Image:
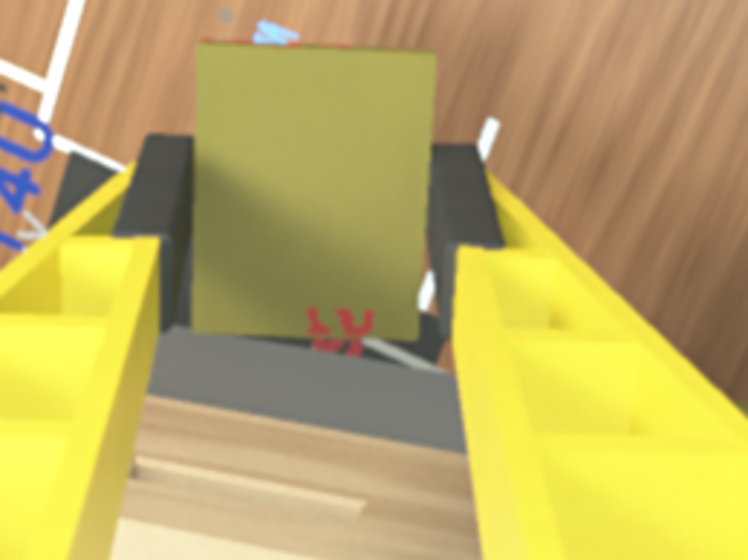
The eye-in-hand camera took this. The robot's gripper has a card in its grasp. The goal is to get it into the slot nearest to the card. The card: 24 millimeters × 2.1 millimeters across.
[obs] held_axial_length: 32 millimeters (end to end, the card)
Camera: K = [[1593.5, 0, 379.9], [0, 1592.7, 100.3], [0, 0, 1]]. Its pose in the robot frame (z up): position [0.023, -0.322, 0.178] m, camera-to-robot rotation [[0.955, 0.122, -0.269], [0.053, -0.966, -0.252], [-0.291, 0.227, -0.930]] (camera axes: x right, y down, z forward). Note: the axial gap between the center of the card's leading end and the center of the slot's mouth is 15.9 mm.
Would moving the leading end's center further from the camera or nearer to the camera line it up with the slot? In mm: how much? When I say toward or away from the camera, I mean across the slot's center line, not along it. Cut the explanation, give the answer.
4.8 mm nearer
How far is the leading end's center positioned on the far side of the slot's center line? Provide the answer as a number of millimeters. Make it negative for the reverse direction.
4.8
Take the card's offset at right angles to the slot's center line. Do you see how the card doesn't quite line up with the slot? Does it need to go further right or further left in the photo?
It needs to go further left.
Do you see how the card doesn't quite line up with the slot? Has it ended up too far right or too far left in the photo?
It's ended up too far right.
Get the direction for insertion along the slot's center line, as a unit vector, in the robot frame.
[0.00, -1.00, 0.00]
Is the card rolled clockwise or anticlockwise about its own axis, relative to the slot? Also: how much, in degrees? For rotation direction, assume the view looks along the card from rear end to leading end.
19° anticlockwise
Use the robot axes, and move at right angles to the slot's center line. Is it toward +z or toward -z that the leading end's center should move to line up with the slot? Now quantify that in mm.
6.6 mm +z
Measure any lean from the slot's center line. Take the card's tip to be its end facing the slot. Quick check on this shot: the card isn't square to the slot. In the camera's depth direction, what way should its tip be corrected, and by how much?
Toward the camera, 3°
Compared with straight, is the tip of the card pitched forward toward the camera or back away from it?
The tip is pitched back away from the camera.
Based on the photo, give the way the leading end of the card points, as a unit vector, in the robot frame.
[-0.02, -1.00, -0.05]
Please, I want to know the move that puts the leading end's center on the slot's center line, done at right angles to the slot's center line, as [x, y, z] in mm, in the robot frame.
[-4.3, 0.0, 6.6]
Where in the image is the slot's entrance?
(239, 488)
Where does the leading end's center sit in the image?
(305, 333)
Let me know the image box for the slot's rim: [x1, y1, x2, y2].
[122, 459, 359, 520]
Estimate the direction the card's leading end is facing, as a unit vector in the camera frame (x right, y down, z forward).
[-0.05, 0.95, 0.31]
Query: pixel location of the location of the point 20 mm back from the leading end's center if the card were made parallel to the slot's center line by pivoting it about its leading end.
(313, 154)
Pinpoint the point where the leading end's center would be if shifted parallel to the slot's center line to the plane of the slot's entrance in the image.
(299, 468)
